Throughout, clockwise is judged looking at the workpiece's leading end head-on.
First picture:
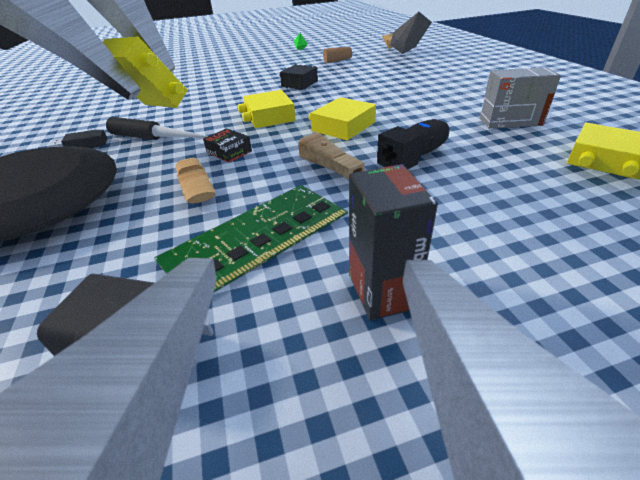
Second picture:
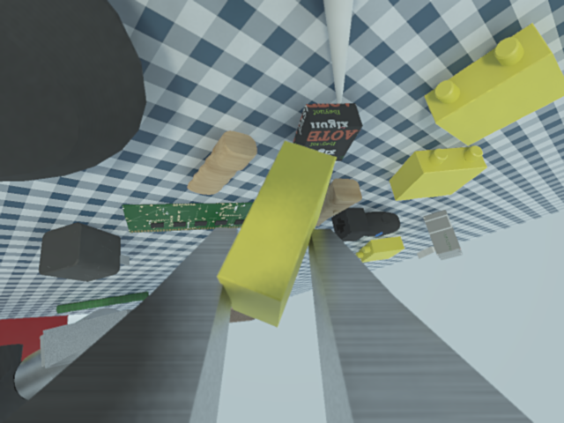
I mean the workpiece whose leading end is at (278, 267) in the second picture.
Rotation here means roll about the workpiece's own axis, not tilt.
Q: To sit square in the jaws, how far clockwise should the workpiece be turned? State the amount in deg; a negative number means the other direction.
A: 21.3
